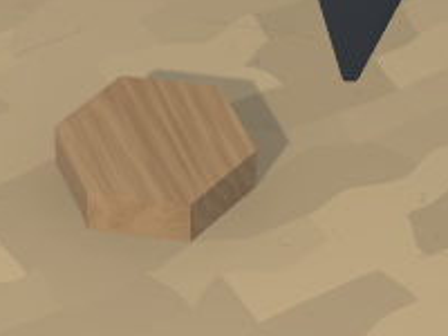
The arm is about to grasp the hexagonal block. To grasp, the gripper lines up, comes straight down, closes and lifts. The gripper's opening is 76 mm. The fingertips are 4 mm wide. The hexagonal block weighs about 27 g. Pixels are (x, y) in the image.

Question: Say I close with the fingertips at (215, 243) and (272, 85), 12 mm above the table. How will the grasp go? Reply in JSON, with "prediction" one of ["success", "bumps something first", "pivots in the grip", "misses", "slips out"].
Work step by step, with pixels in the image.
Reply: Way in: clear.
The fingers overlap it by 4 mm from their tips.
They meet a corner or a slope.
That's too steep for friction to hold.
Answer: {"prediction": "slips out"}
